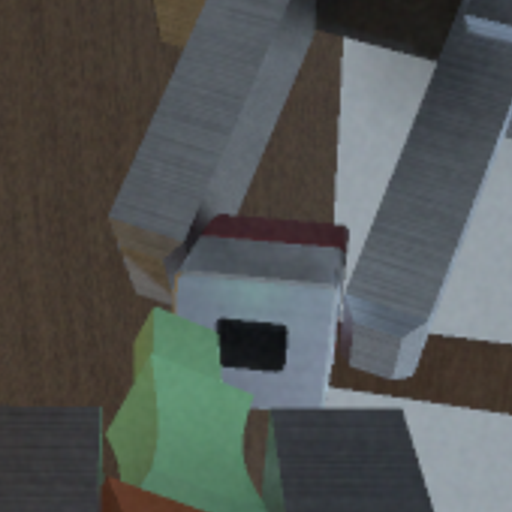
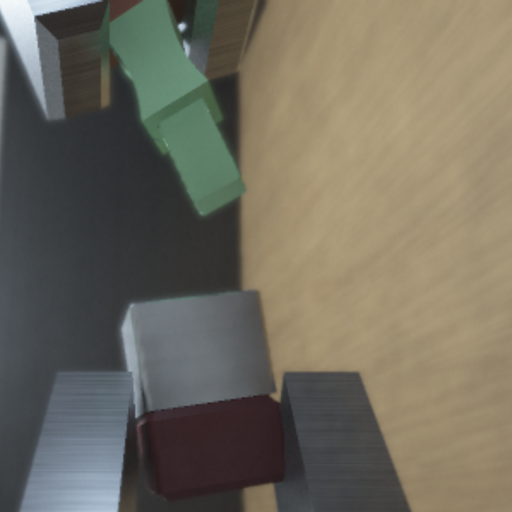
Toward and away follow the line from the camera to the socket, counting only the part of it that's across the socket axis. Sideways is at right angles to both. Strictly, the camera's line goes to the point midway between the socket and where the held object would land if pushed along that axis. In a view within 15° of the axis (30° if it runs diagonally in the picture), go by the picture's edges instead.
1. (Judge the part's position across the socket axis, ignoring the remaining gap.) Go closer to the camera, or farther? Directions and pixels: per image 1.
Farther.
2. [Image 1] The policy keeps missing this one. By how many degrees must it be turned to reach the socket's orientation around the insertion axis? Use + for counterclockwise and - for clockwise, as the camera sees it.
25°
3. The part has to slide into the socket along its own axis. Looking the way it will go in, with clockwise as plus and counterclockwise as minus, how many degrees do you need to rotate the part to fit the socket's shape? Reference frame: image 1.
-25°
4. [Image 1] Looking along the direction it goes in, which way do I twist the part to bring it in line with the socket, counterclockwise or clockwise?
Twist it 25° counterclockwise.
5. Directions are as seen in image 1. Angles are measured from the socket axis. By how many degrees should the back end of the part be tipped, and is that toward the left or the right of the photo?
15°, toward the left.
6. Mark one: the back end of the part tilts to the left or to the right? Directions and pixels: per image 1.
right
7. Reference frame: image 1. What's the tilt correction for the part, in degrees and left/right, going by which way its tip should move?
15° right
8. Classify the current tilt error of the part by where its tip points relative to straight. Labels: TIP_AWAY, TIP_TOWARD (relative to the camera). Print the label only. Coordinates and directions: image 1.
TIP_TOWARD
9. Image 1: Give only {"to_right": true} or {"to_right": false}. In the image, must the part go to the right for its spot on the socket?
{"to_right": true}
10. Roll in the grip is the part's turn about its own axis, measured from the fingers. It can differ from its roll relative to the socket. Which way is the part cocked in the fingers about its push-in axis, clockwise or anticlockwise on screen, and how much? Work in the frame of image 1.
clockwise, 25°
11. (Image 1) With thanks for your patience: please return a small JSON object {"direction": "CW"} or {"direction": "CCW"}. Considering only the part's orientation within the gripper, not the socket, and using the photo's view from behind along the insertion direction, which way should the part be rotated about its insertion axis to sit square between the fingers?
{"direction": "CCW"}
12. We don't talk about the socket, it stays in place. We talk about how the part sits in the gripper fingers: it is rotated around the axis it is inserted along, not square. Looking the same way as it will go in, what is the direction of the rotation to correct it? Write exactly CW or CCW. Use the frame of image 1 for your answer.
CCW
